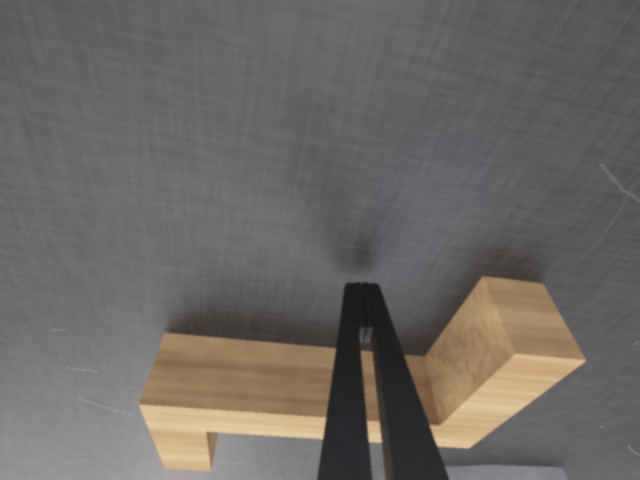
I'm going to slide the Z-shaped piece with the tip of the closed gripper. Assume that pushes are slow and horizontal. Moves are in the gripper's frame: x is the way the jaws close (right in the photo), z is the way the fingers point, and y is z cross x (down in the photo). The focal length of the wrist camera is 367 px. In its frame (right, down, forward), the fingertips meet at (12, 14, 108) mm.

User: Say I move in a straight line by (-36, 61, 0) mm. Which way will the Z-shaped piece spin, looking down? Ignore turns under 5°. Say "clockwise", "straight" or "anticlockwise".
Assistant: anticlockwise

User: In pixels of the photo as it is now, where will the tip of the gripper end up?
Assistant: (258, 382)

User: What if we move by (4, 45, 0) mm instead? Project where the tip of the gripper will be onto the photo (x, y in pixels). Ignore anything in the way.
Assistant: (359, 363)

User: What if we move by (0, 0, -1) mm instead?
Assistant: (361, 292)

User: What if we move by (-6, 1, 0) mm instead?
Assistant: (339, 291)
